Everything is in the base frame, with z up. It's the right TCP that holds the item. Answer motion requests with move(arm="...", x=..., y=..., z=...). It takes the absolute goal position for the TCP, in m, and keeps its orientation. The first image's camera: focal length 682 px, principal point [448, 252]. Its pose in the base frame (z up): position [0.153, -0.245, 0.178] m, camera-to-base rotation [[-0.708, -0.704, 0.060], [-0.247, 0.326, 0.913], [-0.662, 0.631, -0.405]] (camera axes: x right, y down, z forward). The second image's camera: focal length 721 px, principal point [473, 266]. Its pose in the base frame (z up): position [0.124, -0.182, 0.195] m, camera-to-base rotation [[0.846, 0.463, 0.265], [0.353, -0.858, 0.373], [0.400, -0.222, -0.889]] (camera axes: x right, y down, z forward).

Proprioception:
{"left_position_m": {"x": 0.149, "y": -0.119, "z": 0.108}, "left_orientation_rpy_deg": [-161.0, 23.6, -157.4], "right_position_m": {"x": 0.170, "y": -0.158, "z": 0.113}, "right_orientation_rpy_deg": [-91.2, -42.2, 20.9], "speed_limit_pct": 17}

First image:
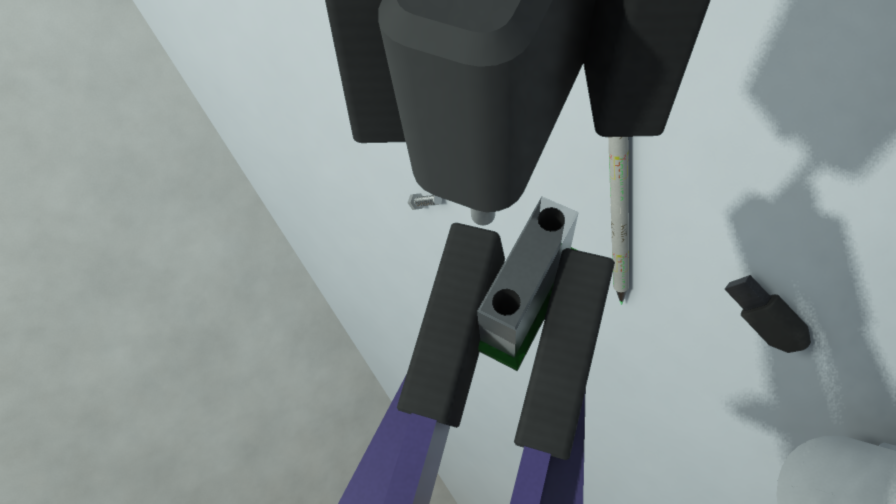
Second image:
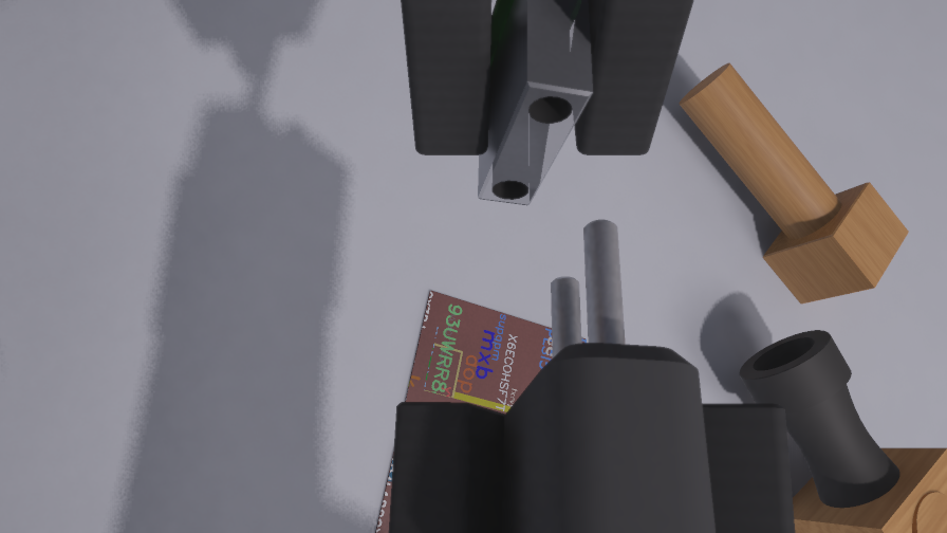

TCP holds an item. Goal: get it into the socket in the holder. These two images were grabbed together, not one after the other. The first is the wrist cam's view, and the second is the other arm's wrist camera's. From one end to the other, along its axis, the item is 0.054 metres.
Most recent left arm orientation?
[-161.0, 23.6, -157.4]
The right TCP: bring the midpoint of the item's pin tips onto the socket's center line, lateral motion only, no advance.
move(arm="right", x=0.158, y=-0.160, z=0.120)
